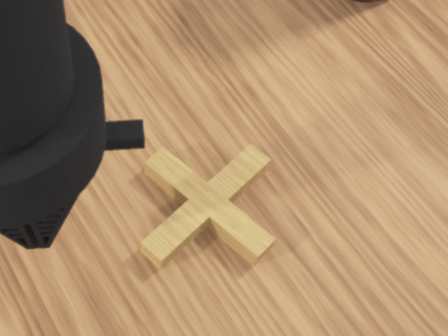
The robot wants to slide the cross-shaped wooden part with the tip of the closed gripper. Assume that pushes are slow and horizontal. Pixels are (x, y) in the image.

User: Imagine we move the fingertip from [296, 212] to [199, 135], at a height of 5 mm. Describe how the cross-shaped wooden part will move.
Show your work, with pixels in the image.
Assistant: In the image, it goes mostly left.
The center of mass is at [207, 204].
The push's line passes above the center of mass.
Pushing left, above the center of mass, turns it counterclockwise.
Answer: It slides, and turns counterclockwise by about 50° (seen from above).
